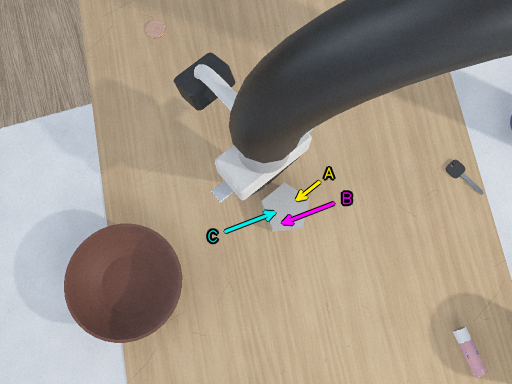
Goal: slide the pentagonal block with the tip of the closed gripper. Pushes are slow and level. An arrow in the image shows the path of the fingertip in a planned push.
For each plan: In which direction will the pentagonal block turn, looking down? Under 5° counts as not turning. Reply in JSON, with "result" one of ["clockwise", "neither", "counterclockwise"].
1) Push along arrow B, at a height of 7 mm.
{"result": "clockwise"}
